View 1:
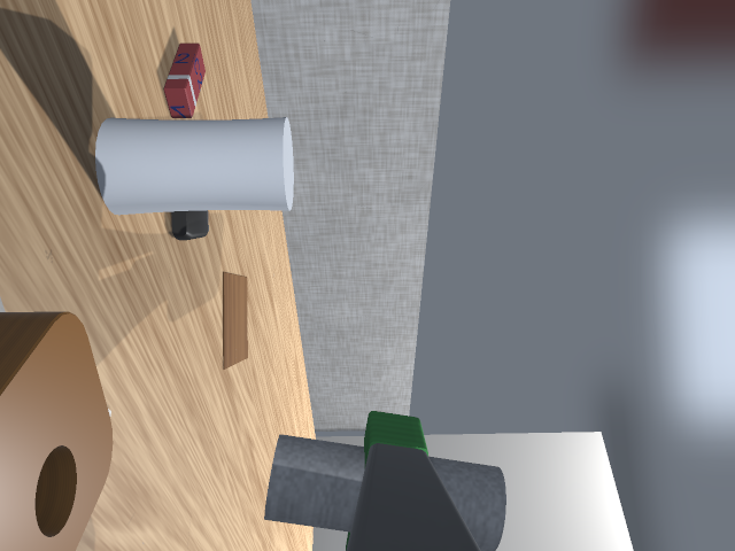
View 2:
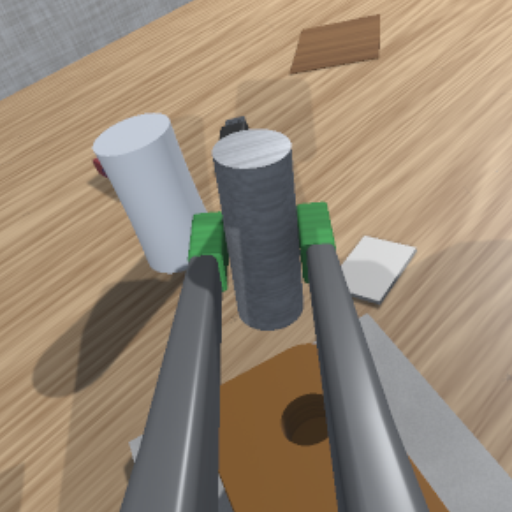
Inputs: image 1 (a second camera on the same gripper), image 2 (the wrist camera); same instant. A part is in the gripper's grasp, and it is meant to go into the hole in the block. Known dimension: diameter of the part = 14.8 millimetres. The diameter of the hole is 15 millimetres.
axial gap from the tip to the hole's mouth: 3.65 cm
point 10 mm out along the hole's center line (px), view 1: (115, 489)

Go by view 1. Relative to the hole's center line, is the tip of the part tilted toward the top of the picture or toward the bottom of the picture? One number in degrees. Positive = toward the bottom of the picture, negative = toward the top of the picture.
-9
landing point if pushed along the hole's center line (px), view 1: (67, 479)
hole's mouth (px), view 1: (57, 490)
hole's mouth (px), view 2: (309, 418)
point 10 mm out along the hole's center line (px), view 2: (300, 394)

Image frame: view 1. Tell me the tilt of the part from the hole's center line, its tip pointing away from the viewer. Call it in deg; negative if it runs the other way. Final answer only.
-5

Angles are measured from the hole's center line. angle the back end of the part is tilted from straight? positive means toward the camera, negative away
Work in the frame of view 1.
-5°

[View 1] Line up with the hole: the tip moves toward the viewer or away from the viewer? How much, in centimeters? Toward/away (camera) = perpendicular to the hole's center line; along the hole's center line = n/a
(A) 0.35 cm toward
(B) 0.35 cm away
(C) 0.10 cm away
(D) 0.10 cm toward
A

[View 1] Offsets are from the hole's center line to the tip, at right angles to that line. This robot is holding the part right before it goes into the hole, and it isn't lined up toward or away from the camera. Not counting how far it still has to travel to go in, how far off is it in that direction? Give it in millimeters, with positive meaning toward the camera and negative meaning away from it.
-3.5 mm
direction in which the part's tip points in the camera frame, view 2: [0.08, 0.82, 0.56]
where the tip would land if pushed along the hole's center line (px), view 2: (307, 405)
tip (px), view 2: (270, 306)
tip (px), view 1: (272, 476)
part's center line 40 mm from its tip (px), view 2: (251, 149)

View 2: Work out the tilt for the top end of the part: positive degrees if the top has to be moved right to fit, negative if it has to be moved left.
-10°

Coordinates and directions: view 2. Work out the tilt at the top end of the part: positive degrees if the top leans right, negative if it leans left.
+10°
